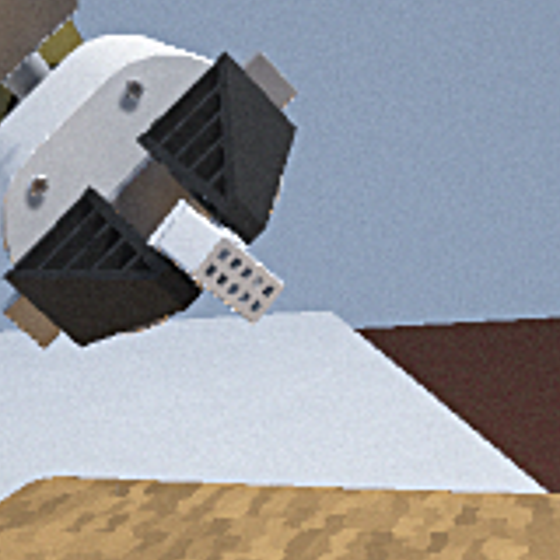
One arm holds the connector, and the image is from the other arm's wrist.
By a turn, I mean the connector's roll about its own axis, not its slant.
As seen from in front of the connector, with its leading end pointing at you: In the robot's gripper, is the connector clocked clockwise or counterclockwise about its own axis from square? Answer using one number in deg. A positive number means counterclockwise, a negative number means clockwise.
5
